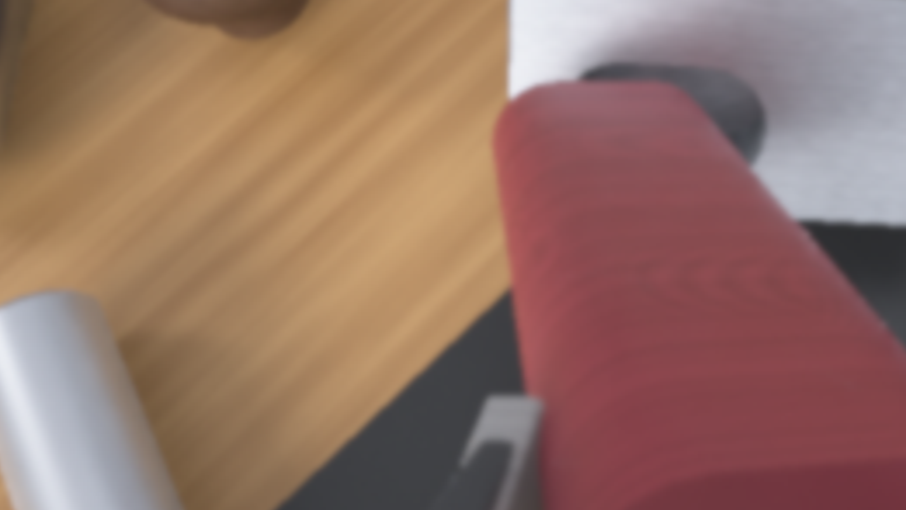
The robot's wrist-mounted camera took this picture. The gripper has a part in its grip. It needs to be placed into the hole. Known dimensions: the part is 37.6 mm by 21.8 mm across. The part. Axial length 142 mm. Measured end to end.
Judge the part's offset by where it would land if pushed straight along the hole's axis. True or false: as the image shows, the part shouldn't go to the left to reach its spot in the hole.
True

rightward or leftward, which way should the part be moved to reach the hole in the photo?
rightward

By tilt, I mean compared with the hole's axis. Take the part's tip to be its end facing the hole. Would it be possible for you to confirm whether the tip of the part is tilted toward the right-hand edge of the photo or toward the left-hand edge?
It is tilted toward the left-hand edge.

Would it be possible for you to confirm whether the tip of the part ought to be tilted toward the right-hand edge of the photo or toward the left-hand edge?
It ought to be tilted toward the right-hand edge.

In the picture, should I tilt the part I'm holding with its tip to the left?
No
